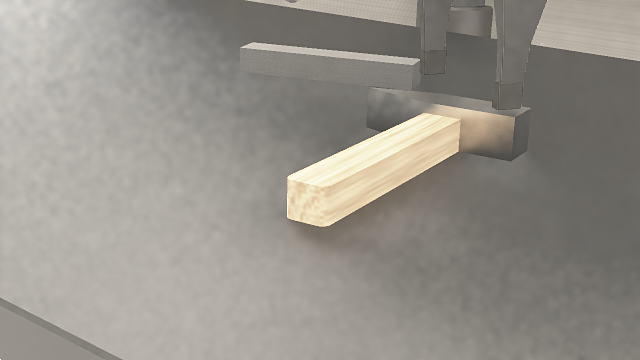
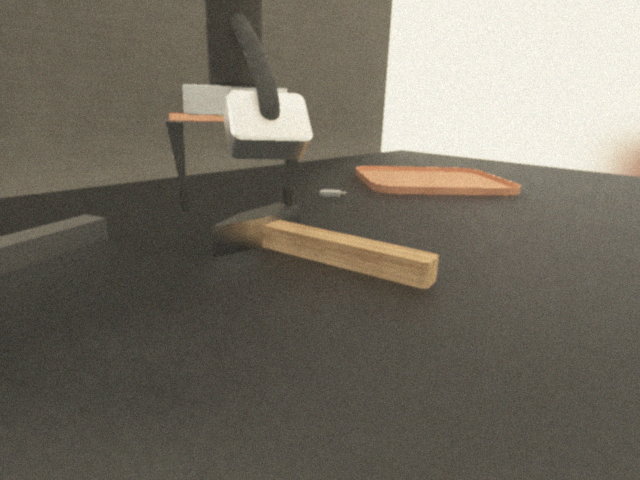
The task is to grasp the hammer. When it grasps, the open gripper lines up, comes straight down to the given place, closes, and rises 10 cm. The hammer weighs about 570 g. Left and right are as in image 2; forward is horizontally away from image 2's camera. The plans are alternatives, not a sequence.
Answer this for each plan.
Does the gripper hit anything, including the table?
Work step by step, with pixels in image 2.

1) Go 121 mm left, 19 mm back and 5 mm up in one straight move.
Path of the gripper's tip: [238, 206] to [104, 202]
Height above the table: 30 mm to 35 mm
Nothing is in the way.
Answer: No

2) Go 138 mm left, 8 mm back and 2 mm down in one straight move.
Path of the gripper's tip: [238, 206] to [93, 205]
Height above the table: 30 mm to 29 mm
Nothing is in the way.
Answer: No
